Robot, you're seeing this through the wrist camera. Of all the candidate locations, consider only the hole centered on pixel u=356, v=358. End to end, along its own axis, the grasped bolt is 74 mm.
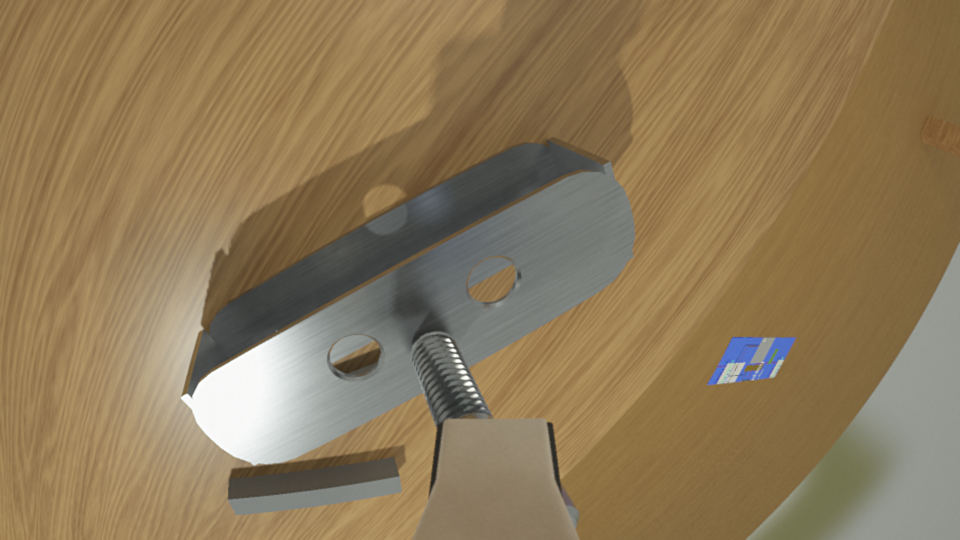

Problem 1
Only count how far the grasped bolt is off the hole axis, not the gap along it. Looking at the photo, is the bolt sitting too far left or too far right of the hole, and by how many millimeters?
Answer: Too far right, 25 mm
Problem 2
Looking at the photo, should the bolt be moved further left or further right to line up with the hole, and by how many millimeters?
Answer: Further left, 25 mm
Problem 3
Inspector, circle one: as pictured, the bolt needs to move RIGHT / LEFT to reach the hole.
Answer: Left
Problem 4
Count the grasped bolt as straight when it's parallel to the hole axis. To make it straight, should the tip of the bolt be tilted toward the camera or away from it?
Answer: The tip should be tilted 4.2° away from the camera.
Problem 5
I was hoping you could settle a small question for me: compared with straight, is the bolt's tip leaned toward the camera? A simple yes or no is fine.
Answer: Yes
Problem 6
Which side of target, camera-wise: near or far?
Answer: Far.
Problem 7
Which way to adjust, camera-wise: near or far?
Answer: Near.
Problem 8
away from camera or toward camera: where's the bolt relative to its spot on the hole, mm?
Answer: away from camera, 4 mm
